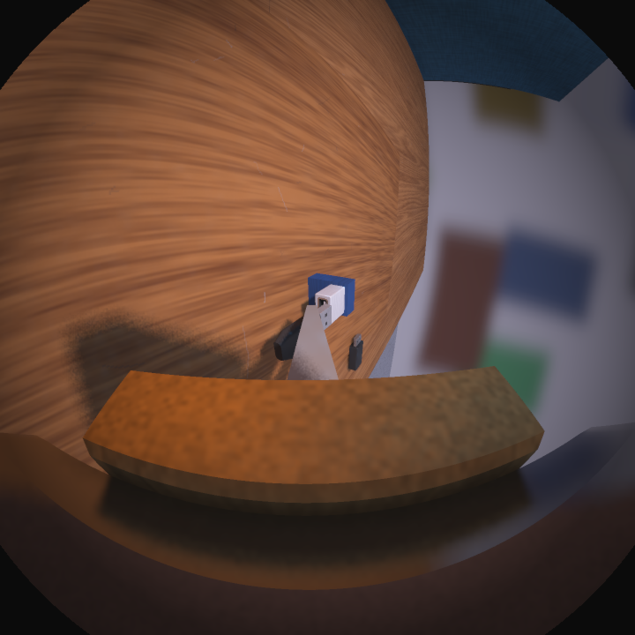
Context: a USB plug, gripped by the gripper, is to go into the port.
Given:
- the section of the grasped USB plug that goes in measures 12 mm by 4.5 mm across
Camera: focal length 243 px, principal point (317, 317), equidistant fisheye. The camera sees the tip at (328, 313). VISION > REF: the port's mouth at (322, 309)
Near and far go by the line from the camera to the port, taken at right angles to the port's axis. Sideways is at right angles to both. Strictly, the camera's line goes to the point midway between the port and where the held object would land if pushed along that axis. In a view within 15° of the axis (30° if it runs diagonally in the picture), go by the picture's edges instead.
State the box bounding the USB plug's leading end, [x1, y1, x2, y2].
[325, 303, 331, 324]
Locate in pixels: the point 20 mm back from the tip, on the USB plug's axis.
(306, 330)
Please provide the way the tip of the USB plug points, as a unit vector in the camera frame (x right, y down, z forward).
[0.58, -0.43, 0.69]
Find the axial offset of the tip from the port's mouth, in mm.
2.8
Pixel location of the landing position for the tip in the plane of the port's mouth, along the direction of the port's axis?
(330, 311)
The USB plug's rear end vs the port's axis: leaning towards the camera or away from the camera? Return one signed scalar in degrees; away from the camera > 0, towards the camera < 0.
+6
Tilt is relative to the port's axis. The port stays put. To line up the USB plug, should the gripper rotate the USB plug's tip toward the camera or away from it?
Rotate the tip 6° away from the camera.
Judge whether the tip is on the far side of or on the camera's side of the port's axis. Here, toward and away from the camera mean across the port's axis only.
Camera's side
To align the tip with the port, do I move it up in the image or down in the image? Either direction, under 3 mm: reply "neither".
Up
